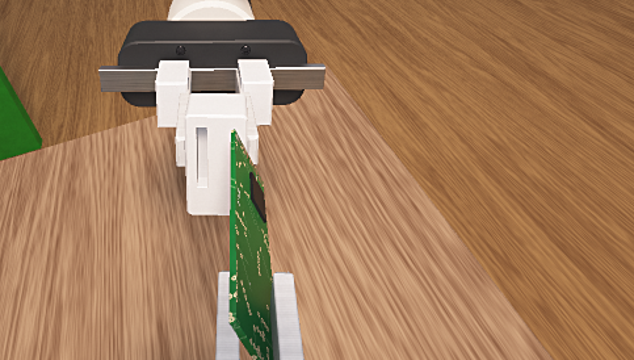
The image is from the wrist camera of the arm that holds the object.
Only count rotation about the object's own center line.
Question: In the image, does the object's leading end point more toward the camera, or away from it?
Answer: away
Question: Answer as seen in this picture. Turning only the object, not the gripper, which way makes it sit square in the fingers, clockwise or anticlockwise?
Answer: clockwise
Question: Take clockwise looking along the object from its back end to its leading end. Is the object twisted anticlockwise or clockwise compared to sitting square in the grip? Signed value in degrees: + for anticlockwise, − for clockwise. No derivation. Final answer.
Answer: 25
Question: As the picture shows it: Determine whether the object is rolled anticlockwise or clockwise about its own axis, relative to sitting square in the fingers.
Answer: anticlockwise
